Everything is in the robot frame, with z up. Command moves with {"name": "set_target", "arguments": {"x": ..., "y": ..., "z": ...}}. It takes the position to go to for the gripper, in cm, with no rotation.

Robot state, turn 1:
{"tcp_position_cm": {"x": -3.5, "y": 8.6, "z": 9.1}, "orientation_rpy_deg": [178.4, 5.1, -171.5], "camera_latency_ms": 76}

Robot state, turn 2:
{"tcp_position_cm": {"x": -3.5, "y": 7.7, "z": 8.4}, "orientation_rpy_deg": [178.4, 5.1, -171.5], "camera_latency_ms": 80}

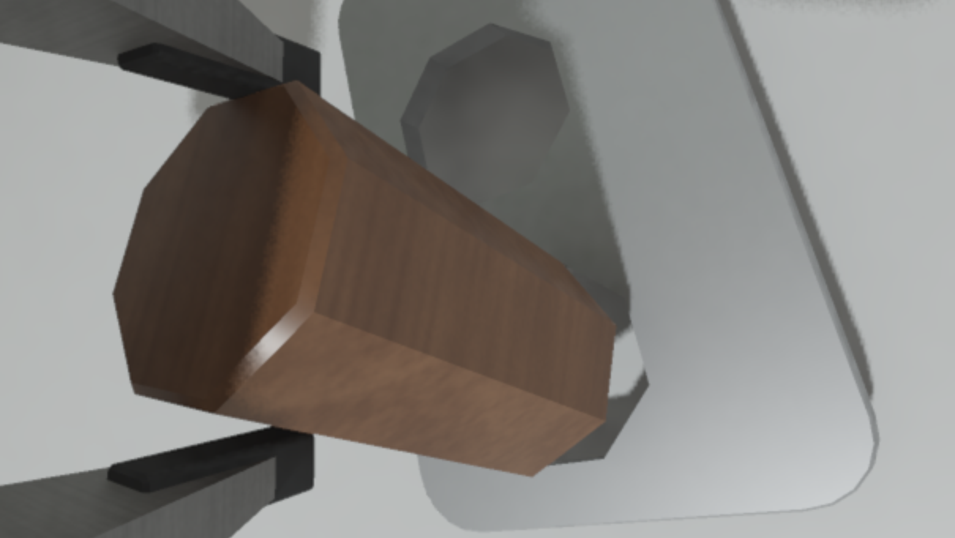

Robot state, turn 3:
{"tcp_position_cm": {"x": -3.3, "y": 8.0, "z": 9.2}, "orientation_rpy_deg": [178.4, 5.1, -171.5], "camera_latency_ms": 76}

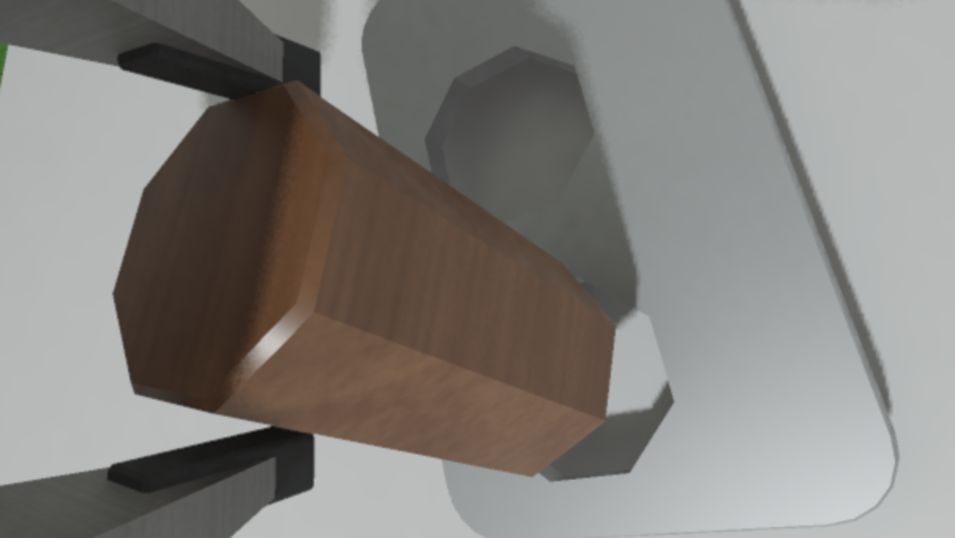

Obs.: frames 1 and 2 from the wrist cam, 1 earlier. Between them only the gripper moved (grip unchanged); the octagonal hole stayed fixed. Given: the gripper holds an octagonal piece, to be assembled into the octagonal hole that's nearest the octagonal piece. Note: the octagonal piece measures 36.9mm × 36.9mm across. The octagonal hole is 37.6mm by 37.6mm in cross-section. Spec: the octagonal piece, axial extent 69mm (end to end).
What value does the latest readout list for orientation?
[178.4, 5.1, -171.5]

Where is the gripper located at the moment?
{"x": -3.3, "y": 8.0, "z": 9.2}

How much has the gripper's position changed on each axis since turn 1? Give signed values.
{"x": 0.2, "y": -0.6, "z": 0.1}
